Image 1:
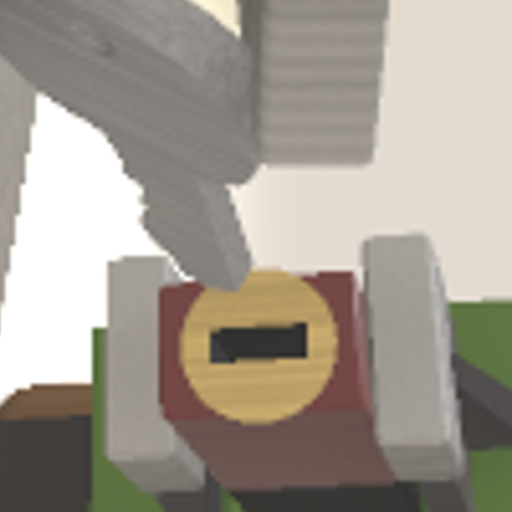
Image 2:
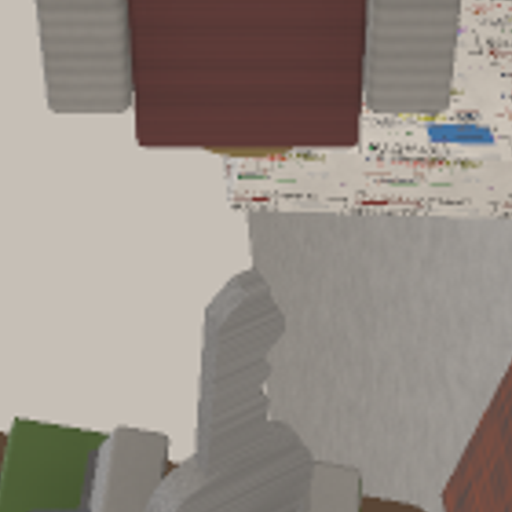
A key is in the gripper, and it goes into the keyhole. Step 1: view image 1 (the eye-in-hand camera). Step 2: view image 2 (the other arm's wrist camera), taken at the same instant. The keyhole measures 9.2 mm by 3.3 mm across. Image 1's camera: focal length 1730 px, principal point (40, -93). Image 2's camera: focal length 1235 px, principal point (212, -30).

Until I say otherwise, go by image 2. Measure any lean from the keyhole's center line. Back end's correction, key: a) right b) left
a

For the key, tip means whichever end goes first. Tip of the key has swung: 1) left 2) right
2
